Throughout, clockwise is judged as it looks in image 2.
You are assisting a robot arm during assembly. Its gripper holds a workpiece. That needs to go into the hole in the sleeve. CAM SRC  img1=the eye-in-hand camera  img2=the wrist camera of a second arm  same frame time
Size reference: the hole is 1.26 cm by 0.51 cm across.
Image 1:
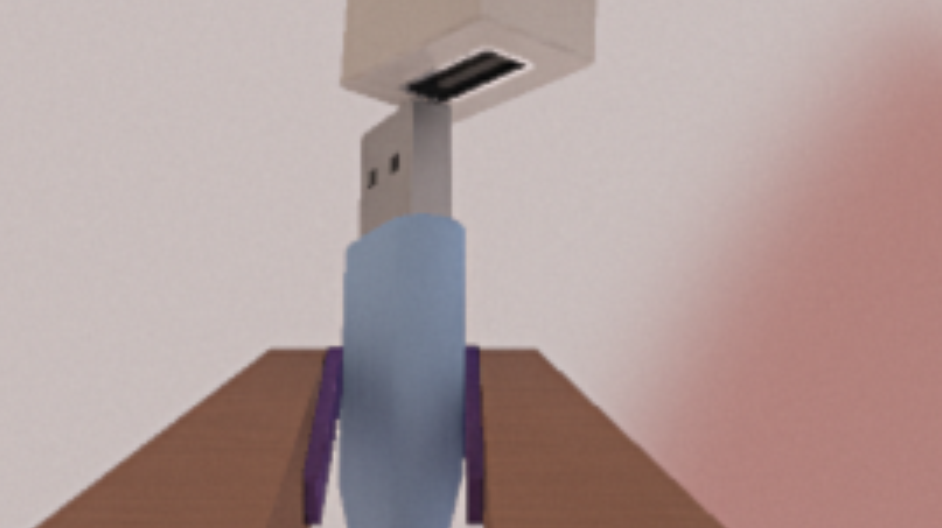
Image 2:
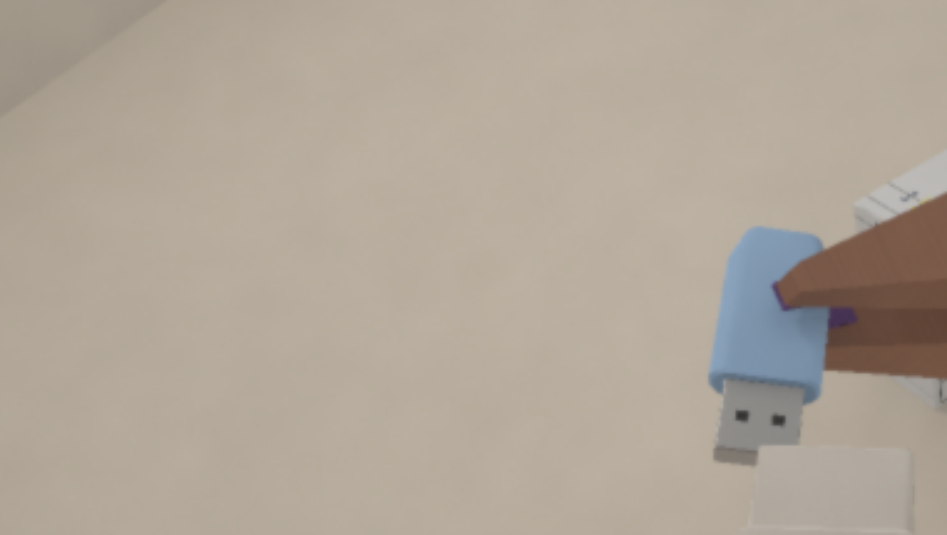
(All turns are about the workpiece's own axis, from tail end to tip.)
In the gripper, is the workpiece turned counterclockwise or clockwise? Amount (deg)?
counterclockwise, 27 degrees
